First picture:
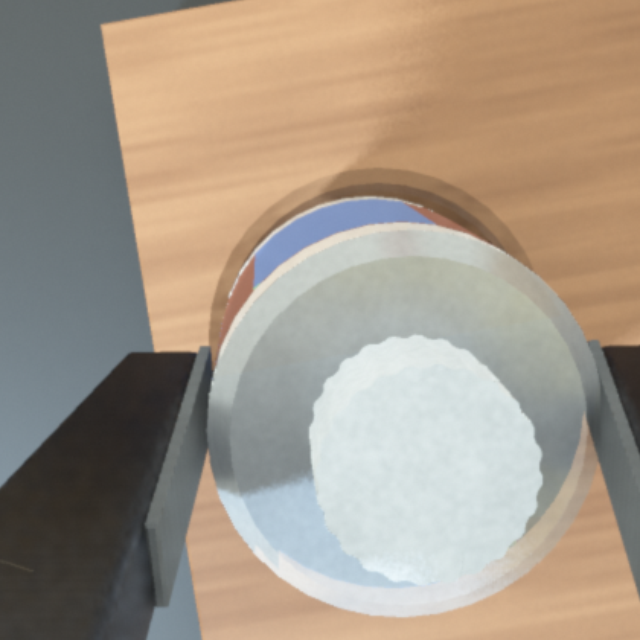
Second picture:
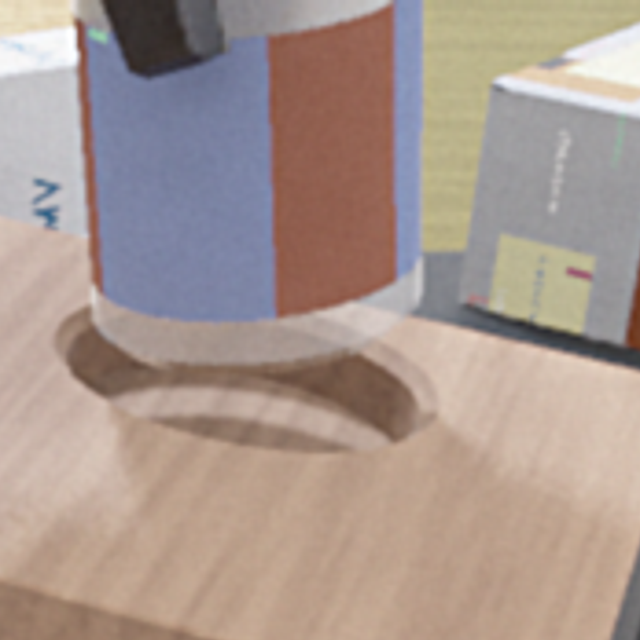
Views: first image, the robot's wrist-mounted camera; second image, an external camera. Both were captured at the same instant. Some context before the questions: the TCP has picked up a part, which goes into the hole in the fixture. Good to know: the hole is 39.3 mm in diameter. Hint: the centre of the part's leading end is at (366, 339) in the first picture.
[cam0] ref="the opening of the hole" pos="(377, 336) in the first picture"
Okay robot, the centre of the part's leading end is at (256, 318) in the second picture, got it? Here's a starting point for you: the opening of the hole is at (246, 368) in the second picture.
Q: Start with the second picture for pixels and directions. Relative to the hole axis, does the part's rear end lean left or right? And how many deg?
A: left, 14 deg
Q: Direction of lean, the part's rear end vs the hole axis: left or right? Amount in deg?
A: left, 14 deg
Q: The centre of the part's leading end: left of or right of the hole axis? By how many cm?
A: 0.0 cm
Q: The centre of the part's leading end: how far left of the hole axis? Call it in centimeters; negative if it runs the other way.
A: 0.0
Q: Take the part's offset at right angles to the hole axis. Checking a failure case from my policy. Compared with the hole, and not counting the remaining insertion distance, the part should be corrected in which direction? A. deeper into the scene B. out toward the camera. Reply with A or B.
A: B
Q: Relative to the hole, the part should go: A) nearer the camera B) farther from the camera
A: A
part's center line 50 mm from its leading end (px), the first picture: (420, 455)
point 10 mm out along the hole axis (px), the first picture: (376, 333)
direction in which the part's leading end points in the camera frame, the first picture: [-0.09, -0.18, 0.98]
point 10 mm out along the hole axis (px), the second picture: (266, 280)
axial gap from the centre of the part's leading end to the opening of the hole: 0.5 cm
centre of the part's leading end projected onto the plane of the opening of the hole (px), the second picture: (245, 363)
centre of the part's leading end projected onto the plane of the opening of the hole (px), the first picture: (367, 341)
